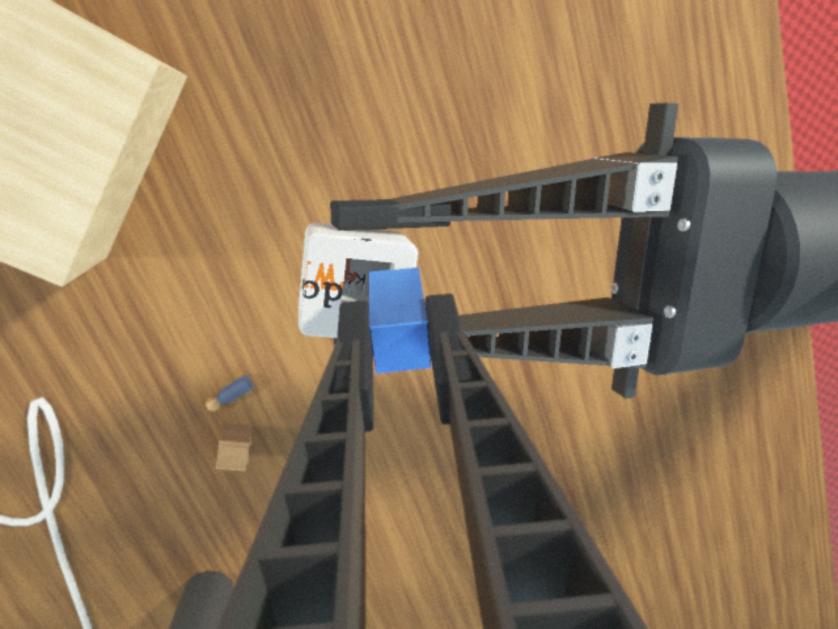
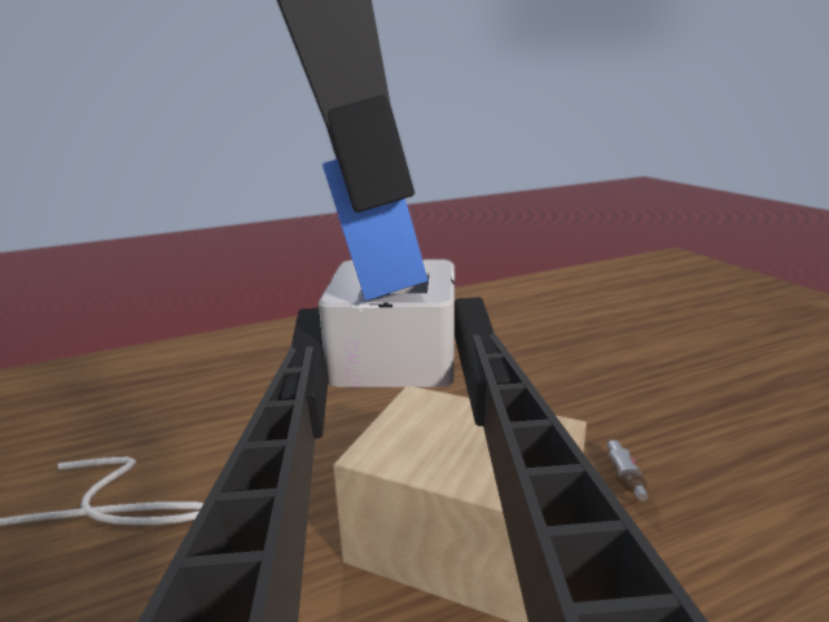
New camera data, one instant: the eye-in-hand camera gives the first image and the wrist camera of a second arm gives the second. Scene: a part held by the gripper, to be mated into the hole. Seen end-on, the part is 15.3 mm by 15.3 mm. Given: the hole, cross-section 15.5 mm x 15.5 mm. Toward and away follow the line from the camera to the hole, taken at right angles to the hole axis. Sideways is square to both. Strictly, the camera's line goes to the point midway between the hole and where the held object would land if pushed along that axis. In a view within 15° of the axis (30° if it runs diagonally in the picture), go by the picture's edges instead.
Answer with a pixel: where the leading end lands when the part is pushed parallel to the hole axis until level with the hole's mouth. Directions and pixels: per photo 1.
[395, 288]

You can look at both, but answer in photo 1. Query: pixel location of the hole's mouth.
[367, 284]

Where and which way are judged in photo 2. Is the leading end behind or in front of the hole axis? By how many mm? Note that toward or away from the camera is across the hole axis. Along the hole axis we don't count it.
8.7 mm in front

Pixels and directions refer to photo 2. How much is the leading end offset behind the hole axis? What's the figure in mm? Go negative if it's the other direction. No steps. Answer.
-8.7

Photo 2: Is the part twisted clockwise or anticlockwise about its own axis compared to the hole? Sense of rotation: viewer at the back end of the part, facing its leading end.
Anticlockwise

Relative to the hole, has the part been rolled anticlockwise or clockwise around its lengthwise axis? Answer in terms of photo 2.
Anticlockwise

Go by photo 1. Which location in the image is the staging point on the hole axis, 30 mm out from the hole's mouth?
[380, 312]

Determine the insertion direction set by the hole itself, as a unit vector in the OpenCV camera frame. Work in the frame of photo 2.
[0.03, 0.93, 0.38]

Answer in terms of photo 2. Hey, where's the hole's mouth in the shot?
[399, 282]

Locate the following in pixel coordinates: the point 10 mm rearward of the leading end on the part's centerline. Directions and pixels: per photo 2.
[381, 245]

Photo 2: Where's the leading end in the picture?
[393, 284]

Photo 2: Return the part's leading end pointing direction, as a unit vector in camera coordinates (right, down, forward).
[0.27, 0.92, 0.27]

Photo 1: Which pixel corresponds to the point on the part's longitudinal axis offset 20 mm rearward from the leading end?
[399, 324]

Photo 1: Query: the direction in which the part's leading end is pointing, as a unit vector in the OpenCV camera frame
[-0.08, -0.51, 0.86]

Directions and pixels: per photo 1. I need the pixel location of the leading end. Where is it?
[396, 290]

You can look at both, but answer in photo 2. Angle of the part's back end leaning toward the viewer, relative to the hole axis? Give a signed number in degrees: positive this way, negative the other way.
-6

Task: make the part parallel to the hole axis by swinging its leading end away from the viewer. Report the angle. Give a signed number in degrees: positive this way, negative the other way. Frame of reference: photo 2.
+6

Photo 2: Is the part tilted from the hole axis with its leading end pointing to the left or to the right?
Right

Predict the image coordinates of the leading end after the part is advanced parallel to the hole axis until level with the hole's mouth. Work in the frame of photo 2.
[393, 294]

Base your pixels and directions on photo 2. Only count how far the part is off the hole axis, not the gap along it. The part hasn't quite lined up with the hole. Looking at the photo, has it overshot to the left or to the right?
It has overshot to the left.

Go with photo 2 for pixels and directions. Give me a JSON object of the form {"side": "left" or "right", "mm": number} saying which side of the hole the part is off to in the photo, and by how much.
{"side": "left", "mm": 1.5}

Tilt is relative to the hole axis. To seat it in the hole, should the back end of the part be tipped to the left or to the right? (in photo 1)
right

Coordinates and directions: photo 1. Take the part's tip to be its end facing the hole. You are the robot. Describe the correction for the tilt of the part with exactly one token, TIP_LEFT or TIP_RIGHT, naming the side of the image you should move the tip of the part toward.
TIP_LEFT

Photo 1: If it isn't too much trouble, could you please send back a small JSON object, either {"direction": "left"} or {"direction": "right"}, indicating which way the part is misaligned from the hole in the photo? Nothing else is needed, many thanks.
{"direction": "right"}

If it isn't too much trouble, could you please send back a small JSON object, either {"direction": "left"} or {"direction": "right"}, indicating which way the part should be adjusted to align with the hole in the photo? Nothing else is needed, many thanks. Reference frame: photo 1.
{"direction": "left"}
